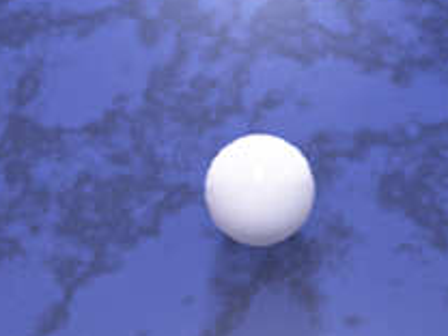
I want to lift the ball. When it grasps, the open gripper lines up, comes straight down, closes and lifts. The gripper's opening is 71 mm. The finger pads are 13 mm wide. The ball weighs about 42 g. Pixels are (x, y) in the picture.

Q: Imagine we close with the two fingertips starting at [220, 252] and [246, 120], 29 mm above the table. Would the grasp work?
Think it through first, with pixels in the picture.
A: Way in: clear.
The fingers overlap it by 21 mm from their tips.
Width at the pads: 48 mm
Once gripped, the pads press on it about 15° from head-on.
Weight: about 42 g
Center of mass: [259, 190], 12 mm horizontally from the middle of where it's gripped
The pads can hold that.
Answer: Yes
